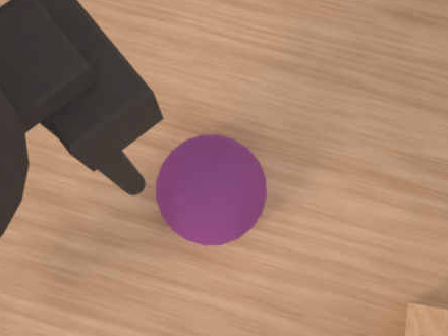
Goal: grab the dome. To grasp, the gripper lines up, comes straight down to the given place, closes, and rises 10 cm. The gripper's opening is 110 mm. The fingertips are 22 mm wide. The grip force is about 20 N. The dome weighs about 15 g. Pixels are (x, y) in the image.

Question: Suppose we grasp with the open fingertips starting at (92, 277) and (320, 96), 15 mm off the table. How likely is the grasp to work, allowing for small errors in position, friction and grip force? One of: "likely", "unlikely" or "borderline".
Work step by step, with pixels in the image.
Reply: Way in: clear.
The fingers overlap it by 7 mm from their tips.
They meet a corner or a slope.
That's too steep for friction to hold.
Answer: unlikely
